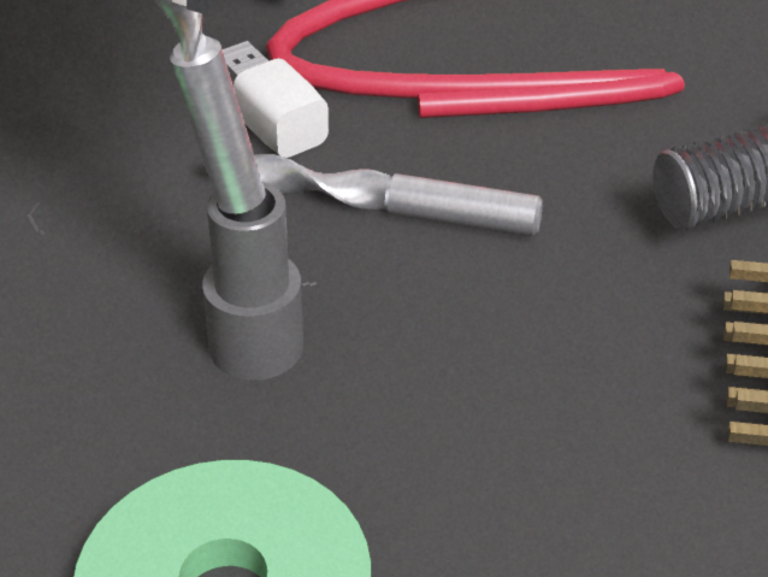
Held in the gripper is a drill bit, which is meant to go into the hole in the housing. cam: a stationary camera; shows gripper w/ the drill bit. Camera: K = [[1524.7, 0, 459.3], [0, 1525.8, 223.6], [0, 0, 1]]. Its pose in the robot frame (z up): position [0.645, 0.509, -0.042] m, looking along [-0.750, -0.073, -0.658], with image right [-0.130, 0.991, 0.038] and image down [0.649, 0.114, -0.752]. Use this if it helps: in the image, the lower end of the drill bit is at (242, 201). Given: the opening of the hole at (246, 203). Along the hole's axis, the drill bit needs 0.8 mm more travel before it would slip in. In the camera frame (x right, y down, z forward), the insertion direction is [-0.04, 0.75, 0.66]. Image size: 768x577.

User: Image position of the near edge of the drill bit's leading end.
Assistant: (243, 213)
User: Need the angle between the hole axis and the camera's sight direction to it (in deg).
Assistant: 49.8°
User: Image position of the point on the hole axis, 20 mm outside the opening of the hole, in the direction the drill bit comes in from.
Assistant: (239, 106)
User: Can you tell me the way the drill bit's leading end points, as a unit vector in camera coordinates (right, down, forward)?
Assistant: [0.16, 0.76, 0.63]
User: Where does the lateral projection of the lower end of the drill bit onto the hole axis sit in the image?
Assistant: (246, 199)
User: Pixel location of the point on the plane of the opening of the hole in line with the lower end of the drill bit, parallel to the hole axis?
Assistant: (243, 205)
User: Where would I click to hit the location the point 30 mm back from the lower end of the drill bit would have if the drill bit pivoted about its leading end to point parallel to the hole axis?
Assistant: (231, 51)
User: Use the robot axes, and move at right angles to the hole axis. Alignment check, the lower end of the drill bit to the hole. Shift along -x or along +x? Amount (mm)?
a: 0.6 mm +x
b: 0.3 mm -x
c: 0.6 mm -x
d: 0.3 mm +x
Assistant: c
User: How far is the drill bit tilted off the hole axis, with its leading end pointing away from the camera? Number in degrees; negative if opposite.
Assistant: -3.4
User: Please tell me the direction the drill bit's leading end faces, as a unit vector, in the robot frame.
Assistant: [0.00, 0.20, -0.98]
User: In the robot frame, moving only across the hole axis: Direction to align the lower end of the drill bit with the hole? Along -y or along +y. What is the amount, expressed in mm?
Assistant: +y, 0.4 mm
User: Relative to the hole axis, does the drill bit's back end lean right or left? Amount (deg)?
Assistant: left, 10.8°
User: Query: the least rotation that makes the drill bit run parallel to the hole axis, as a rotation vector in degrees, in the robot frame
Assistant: [-11, 0, 0]
